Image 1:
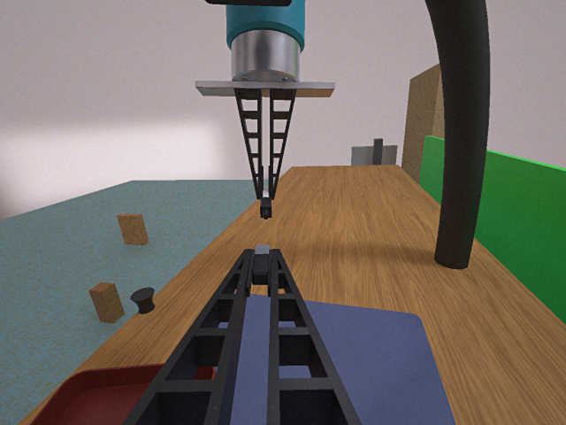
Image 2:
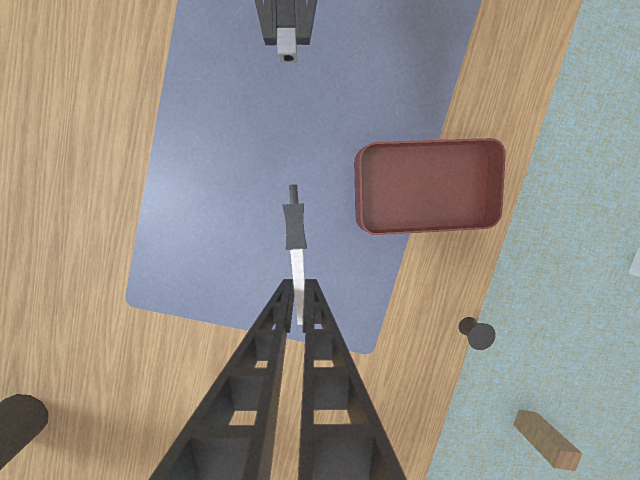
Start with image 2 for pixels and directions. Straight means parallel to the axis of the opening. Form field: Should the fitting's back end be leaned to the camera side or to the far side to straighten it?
The back end should be leaned 2° to the far side.
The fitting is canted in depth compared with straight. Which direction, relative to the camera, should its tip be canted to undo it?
Toward the camera
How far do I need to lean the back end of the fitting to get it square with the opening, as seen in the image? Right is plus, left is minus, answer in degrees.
-2°
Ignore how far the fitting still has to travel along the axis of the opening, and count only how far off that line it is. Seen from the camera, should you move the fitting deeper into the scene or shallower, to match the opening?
Shallower
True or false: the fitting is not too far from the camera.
False
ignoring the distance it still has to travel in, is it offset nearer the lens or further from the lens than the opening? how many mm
further from the lens, 2.7 mm
